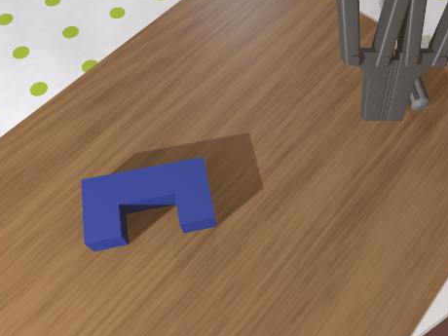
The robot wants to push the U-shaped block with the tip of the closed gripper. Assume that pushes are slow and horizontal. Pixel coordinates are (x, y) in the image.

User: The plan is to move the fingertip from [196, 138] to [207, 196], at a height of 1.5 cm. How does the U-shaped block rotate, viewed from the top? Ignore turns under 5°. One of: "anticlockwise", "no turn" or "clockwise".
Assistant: clockwise
